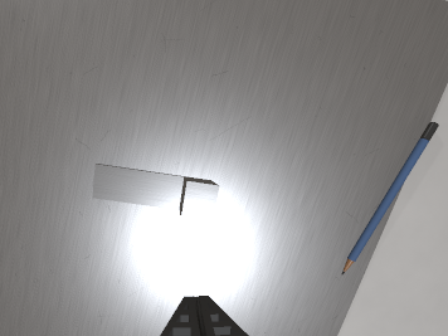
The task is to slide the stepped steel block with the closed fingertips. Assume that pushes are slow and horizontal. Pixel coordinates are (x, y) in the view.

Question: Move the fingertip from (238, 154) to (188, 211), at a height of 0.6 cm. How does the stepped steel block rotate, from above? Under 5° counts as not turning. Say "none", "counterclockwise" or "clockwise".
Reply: clockwise
